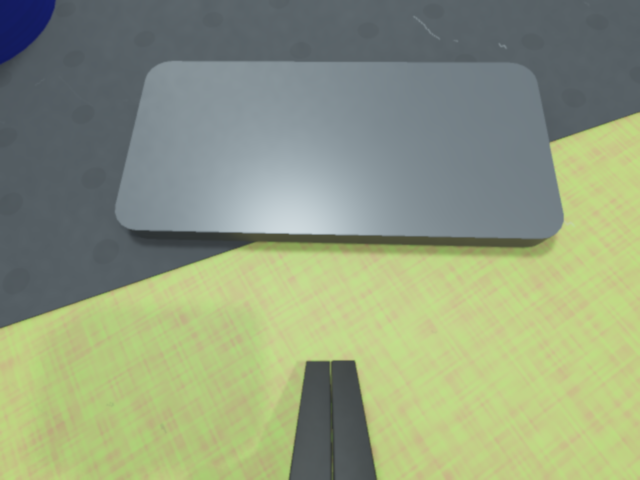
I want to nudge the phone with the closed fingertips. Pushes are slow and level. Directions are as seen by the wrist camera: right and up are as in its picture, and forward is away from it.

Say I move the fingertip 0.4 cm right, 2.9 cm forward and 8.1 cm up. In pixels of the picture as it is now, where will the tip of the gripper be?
(339, 135)

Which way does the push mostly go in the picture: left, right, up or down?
up

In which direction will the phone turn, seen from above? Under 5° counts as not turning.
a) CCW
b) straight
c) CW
b

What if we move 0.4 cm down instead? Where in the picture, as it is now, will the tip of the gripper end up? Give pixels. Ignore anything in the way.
(330, 393)

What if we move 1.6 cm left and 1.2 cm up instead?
(276, 340)

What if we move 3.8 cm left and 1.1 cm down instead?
(204, 417)
